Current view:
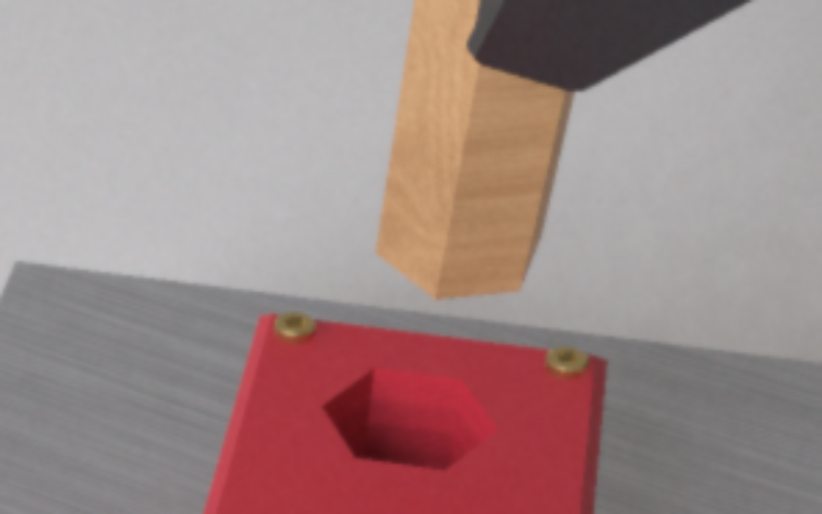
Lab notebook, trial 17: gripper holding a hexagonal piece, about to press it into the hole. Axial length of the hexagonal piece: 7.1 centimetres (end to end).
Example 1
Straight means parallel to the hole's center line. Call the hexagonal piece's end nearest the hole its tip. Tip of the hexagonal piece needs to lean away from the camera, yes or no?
No
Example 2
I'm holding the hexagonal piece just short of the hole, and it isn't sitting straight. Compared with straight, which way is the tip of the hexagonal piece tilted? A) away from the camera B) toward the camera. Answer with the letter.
A
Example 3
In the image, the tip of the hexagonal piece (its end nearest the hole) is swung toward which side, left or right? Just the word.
left
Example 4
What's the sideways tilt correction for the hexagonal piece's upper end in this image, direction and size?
Left, 2.0°
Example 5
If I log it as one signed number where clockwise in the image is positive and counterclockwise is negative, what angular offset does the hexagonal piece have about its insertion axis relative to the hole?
-21.3°
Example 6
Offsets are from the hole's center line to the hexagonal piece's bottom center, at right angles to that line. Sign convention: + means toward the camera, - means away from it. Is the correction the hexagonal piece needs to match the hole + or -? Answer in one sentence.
The correction is +.
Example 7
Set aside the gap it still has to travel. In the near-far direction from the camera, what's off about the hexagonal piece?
It's too far from the camera.
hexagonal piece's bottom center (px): [457, 252]
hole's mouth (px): [409, 417]
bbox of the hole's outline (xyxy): [325, 369, 493, 469]
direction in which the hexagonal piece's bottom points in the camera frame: [-0.01, 0.59, 0.81]
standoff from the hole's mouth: 21.5 mm
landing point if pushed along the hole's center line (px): [436, 394]
